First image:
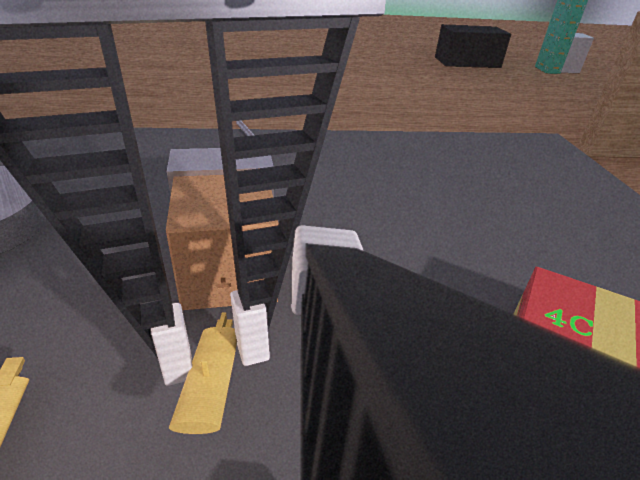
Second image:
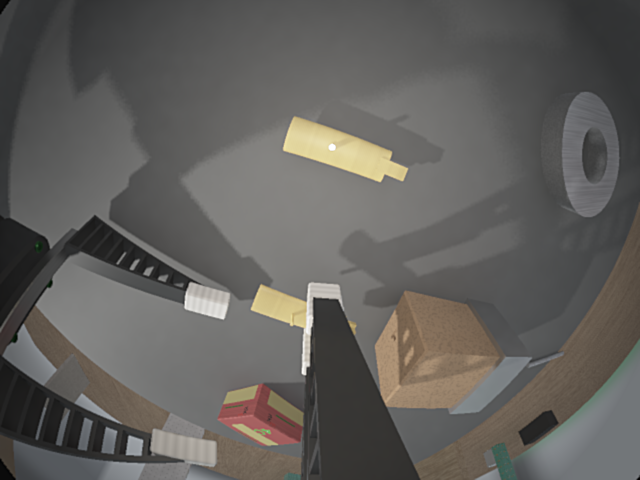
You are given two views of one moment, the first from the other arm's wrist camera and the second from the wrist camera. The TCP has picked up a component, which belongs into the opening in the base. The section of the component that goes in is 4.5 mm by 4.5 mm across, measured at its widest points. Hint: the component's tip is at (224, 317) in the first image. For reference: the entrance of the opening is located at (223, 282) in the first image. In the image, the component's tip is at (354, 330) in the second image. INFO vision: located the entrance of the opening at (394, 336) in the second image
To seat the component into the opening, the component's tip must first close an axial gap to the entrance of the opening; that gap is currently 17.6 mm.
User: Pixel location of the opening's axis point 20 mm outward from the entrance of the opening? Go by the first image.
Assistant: (224, 325)
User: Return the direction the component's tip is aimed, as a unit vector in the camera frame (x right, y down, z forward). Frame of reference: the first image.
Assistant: [0.00, -0.50, 0.86]
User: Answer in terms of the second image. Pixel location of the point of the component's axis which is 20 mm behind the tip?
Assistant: (307, 316)
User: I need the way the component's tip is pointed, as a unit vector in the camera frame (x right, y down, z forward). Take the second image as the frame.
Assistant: [0.89, 0.39, 0.23]
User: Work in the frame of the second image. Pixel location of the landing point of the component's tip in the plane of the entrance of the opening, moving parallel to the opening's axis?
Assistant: (394, 338)
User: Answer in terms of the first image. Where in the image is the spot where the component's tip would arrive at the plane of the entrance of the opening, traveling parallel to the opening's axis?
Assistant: (223, 280)
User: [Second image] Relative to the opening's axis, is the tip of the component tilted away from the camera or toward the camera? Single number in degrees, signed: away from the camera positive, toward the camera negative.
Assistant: 12
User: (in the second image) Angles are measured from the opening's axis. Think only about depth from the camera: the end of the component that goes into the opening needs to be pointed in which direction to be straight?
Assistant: Toward the camera
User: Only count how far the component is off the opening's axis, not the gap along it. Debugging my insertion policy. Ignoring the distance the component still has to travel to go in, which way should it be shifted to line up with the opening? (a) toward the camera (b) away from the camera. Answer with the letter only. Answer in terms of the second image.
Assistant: b
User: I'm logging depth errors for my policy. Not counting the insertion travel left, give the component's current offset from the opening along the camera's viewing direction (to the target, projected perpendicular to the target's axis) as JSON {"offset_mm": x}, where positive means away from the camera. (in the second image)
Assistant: {"offset_mm": -0.6}
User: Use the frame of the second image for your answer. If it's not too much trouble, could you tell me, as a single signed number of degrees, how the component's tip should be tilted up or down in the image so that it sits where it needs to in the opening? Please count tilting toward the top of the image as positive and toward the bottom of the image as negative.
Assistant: +4°
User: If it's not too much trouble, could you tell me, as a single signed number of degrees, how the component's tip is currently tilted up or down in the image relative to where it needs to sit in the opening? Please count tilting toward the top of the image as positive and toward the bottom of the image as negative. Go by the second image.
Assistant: -4°
